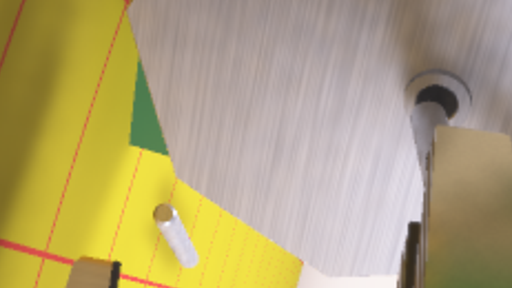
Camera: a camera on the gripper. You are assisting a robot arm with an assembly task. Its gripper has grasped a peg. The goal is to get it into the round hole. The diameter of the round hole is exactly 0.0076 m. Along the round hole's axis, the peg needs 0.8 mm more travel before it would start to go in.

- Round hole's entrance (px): [436, 104]
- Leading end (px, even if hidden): [427, 116]
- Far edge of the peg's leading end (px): [425, 128]
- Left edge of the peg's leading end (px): [414, 114]
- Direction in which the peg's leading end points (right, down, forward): [-0.08, -0.26, 0.96]
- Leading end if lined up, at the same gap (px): [436, 106]
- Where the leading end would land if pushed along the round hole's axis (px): [428, 114]
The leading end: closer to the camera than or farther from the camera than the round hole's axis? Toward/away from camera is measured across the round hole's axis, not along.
Farther
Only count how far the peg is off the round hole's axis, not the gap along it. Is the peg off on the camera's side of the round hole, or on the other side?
the other side
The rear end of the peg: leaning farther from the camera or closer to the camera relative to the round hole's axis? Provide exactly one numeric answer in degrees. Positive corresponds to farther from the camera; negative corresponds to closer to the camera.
-12
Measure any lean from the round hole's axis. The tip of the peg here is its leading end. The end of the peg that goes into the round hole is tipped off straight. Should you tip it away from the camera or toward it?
toward
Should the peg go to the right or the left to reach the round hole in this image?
The right
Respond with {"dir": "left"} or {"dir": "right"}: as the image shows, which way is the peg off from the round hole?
{"dir": "left"}
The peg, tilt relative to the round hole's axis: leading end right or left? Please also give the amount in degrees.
Left, 10°
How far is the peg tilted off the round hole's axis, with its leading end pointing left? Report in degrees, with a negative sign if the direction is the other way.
10
